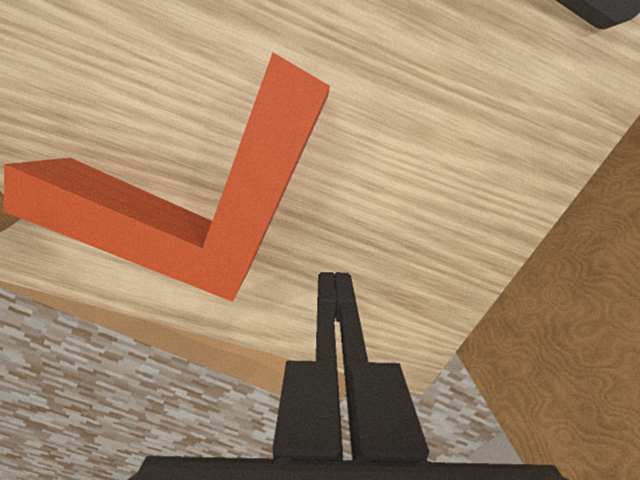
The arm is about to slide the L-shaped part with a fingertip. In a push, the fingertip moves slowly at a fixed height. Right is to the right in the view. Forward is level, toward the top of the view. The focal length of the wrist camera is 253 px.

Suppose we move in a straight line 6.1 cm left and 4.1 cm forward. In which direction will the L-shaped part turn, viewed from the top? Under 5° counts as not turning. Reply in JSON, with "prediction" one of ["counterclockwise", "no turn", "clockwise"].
{"prediction": "no turn"}

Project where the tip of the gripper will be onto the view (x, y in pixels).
[230, 221]

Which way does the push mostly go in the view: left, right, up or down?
left

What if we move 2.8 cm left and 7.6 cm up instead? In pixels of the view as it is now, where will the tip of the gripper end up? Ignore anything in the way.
[264, 397]
